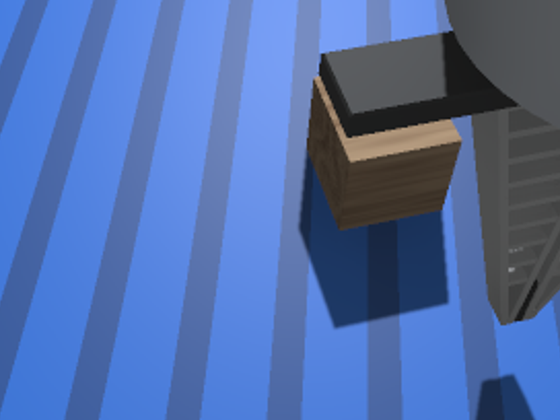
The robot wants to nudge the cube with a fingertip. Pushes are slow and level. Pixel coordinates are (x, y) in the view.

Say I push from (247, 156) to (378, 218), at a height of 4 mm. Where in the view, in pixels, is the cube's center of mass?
(378, 144)

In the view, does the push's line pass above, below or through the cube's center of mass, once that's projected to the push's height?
Below it

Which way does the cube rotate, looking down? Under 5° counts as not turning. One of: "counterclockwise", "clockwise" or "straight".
counterclockwise
